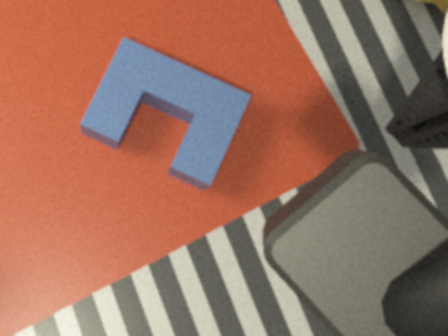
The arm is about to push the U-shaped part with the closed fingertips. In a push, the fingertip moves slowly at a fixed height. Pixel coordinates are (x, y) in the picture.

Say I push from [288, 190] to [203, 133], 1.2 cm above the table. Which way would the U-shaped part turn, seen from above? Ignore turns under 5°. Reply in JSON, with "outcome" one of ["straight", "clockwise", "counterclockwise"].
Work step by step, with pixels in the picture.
In the picture, it goes mostly left.
The center of mass is at [166, 109].
The push's line passes through the center of mass.
Pushing left, through the center of mass, slides it with almost no turn.
Answer: {"outcome": "straight"}
